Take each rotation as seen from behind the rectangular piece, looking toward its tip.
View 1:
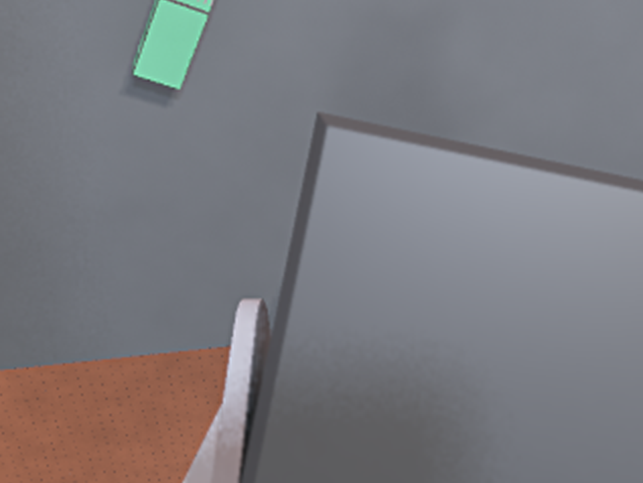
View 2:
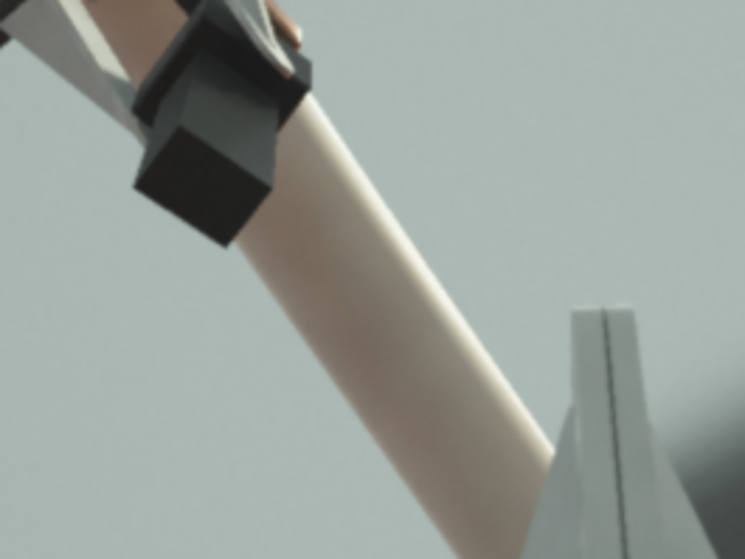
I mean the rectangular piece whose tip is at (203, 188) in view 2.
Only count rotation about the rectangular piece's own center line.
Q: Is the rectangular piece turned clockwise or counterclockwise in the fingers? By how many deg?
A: 13° clockwise
